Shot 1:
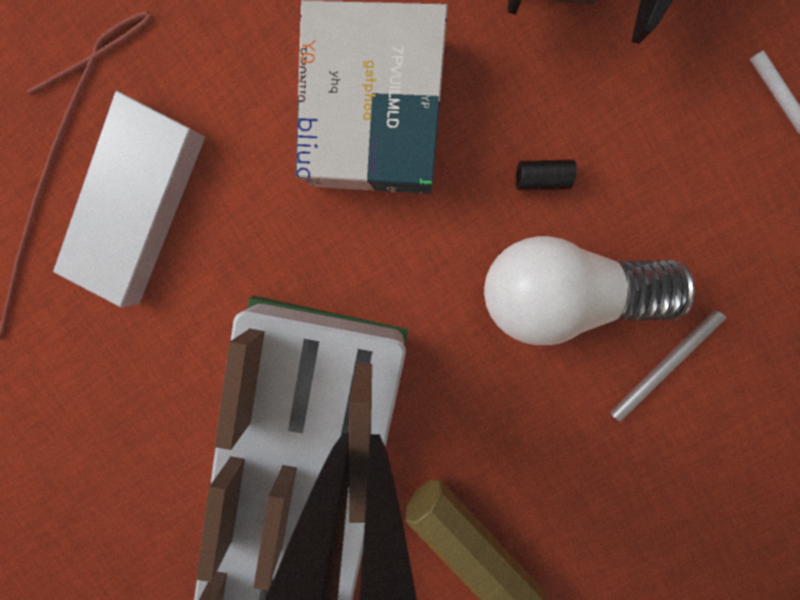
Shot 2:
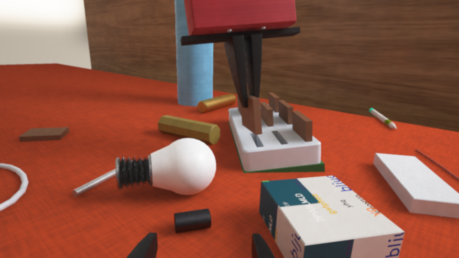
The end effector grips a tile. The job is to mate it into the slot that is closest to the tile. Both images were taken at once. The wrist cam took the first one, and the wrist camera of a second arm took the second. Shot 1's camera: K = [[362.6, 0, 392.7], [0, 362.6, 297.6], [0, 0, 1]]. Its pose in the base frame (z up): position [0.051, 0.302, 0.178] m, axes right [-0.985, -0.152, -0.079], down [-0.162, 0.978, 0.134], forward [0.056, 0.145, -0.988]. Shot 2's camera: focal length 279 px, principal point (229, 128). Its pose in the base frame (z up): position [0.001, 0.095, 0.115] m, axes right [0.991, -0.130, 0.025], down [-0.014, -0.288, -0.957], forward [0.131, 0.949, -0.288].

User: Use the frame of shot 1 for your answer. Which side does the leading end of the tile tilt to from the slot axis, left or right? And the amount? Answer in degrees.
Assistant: 0.6° left

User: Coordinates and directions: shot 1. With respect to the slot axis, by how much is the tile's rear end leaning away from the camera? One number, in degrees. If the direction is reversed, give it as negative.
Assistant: 1.9

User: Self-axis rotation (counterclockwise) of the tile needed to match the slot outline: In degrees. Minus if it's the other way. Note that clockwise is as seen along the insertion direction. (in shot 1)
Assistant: -10.1

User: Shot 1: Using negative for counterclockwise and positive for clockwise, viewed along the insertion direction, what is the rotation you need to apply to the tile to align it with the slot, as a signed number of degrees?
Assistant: +10.1°

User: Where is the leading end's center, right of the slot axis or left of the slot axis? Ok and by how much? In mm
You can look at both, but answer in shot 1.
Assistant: 4.5 mm right

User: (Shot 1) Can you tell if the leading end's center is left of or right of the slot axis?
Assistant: right

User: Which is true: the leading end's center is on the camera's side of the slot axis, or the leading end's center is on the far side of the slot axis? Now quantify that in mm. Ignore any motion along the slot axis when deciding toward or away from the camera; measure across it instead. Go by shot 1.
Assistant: 1.6 mm to the far side
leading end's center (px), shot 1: (363, 412)
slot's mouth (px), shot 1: (356, 396)
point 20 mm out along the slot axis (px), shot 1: (352, 416)
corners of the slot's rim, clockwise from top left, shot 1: (357, 348), (373, 351), (354, 442), (339, 440)
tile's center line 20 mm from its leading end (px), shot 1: (361, 438)
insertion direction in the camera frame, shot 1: [-0.03, -0.16, 0.99]
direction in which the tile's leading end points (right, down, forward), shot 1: [-0.03, -0.19, 0.98]
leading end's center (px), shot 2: (251, 129)
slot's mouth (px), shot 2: (256, 139)
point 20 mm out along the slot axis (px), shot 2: (255, 121)
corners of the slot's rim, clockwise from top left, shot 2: (250, 133), (256, 132), (264, 146), (256, 147)
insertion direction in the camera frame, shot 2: [0.08, 0.95, 0.30]
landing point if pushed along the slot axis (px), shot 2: (252, 139)
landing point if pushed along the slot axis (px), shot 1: (365, 400)
